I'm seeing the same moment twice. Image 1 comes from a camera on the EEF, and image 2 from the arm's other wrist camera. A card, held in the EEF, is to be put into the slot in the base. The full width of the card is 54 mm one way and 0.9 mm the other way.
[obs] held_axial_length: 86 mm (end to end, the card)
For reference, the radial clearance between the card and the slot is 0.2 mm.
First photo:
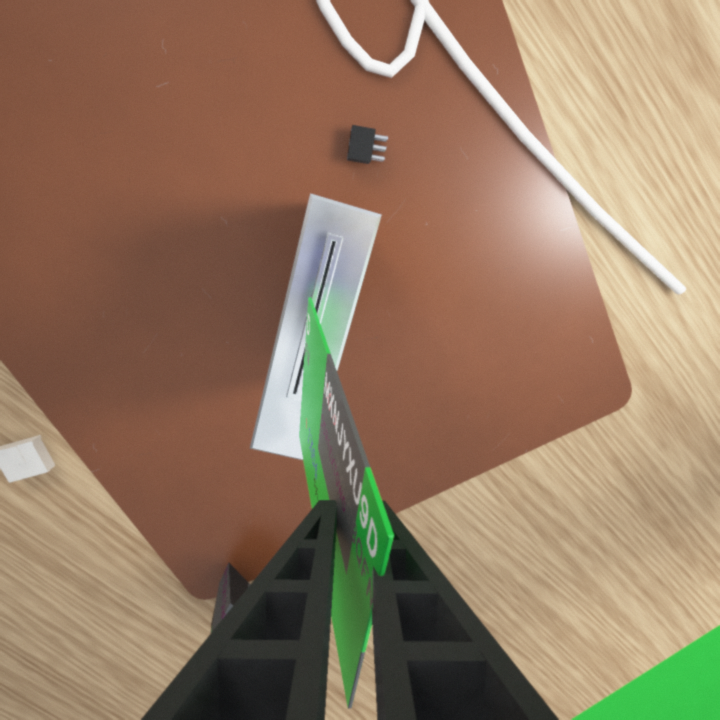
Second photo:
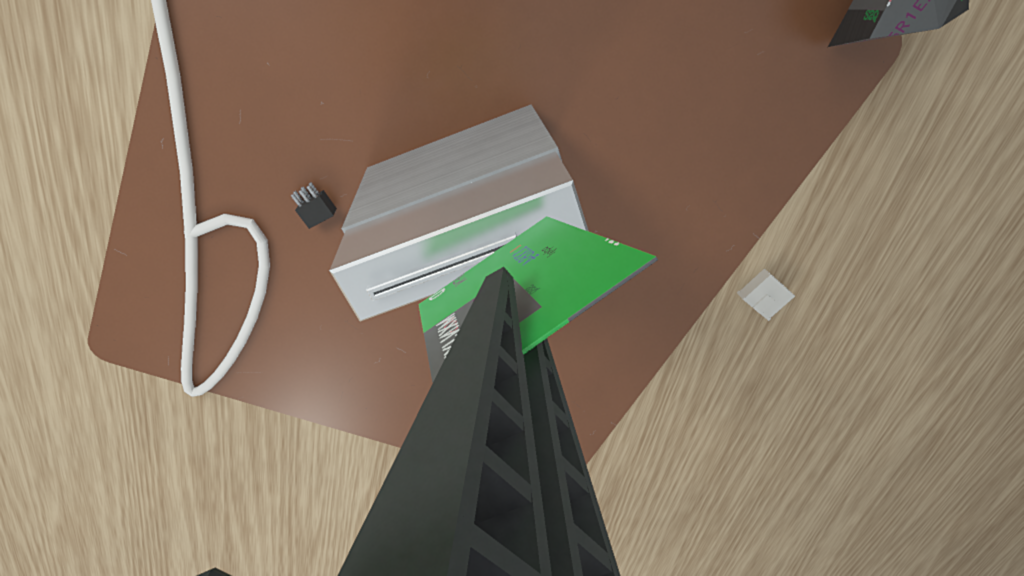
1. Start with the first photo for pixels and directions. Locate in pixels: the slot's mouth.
[313, 321]
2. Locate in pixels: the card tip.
[304, 372]
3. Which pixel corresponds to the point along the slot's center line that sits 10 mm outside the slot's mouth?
[312, 328]
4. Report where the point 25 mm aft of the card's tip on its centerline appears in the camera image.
[315, 420]
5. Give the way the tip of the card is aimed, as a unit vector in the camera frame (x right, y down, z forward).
[-0.21, -0.53, 0.82]
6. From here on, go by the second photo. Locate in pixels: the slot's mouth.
[442, 269]
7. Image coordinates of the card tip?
[483, 260]
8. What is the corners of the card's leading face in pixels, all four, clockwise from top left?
[421, 301], [543, 218], [544, 220], [423, 303]
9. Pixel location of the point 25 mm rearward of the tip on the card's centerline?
[496, 275]
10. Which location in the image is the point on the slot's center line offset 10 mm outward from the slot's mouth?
[442, 282]
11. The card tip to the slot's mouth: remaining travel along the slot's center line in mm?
8 mm
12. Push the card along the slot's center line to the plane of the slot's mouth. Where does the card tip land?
[482, 251]
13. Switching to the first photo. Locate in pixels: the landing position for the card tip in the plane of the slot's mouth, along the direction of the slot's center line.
[305, 365]
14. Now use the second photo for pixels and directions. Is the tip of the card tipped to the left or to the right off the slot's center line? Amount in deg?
left, 6°
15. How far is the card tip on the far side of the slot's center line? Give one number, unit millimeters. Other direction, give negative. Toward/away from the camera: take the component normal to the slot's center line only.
-6
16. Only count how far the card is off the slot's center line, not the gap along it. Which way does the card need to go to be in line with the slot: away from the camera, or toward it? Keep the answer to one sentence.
It needs to go away from the camera.
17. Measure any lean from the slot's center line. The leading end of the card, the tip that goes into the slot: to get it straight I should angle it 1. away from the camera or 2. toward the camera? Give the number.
2
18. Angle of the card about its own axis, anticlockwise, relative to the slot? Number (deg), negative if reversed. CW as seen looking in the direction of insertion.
11
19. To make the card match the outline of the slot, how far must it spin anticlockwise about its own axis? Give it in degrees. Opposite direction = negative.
-11
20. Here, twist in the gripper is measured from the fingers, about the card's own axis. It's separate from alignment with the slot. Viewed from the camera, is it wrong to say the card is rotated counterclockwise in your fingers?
Yes
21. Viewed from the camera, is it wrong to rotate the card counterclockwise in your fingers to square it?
No
